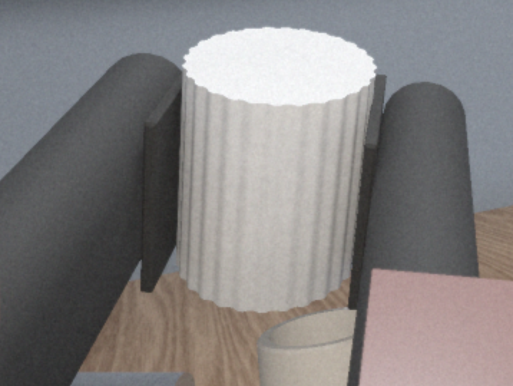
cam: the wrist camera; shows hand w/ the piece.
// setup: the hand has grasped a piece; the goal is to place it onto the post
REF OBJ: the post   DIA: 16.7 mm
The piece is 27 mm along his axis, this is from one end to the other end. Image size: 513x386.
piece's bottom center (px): [268, 251]
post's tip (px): [323, 326]
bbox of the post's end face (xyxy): [256, 306, 389, 350]
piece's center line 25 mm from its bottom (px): [281, 78]
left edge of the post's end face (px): [256, 340]
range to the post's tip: 11.2 cm
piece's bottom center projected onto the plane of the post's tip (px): [275, 324]
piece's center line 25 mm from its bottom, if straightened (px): [251, 62]

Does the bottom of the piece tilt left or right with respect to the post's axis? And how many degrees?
left, 8 degrees

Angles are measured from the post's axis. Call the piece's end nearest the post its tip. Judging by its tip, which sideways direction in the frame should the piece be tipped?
Right

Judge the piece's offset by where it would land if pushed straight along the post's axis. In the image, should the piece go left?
No

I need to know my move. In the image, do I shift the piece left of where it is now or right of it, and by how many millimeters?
Right of it, 6.0 mm

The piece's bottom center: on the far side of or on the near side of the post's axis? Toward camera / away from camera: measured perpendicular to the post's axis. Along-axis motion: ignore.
far side

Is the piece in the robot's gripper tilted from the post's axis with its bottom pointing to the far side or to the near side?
far side

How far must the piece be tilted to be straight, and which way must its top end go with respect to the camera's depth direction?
27 degrees, top end away from the camera
